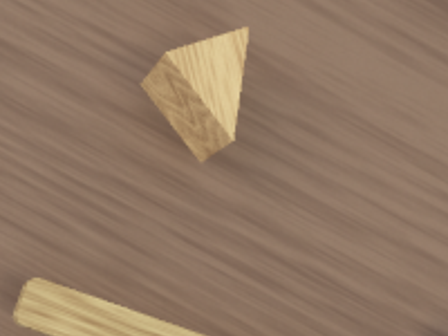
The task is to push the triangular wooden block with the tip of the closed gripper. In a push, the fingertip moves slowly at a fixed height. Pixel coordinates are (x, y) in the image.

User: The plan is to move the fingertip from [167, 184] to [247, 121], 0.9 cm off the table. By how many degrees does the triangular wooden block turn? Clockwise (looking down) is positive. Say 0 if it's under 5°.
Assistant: -51
